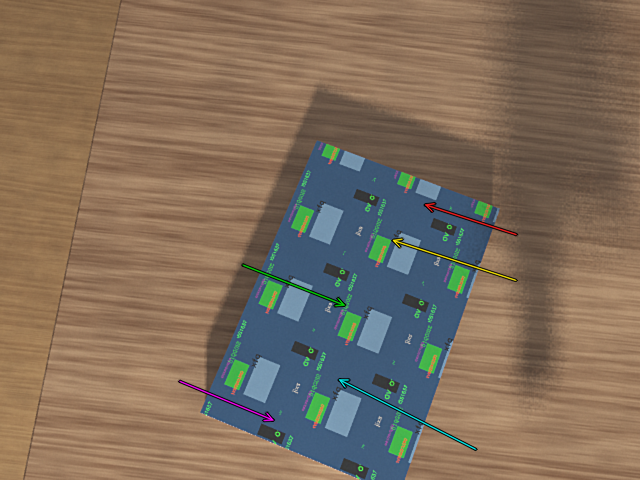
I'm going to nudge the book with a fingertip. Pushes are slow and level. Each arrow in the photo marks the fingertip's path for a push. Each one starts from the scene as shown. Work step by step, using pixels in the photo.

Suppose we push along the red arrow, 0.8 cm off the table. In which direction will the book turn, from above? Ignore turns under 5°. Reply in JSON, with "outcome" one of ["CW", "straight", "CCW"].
Center of mass: [354, 309]
Path: [516, 234] to [425, 205]
Looking along the push, its line passes 9.5 cm right of the center of mass.
Pushing on the right turns it counterclockwise.
Answer: {"outcome": "CCW"}

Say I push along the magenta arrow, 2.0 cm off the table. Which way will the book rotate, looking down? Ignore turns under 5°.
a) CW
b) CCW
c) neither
Center of mass: [354, 309]
Path: [179, 381] to [272, 419]
Looking along the push, its line passes 9.4 cm right of the center of mass.
Pushing on the right turns it counterclockwise.
Answer: b

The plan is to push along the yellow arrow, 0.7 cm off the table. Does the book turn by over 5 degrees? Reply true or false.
Center of mass: [354, 309]
Path: [516, 280] to [393, 240]
Looking along the push, its line passes 6.0 cm right of the center of mass.
Pushing on the right turns it counterclockwise.
Answer: true
